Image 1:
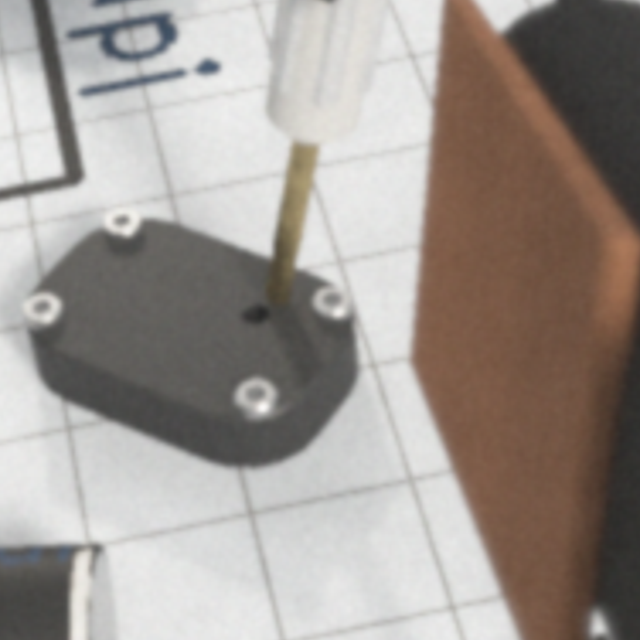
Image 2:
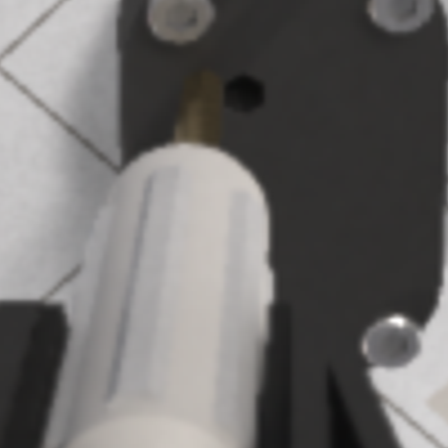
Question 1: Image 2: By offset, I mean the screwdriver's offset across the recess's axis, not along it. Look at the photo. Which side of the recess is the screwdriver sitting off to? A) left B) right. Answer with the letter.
A
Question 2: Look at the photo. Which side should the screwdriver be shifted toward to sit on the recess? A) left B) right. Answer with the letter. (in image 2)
B
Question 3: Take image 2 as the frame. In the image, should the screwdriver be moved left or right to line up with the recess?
Right
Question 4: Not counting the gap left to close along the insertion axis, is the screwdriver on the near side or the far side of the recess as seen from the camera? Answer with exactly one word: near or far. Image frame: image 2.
near
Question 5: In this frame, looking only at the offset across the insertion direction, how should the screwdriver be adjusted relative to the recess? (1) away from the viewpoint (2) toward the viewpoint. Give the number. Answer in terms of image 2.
1
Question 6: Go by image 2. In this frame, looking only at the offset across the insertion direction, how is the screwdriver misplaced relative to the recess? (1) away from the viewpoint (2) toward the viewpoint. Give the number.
2
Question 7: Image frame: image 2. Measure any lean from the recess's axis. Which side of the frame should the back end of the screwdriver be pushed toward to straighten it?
Right
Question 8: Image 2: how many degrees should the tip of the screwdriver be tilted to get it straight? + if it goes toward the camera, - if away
+12°
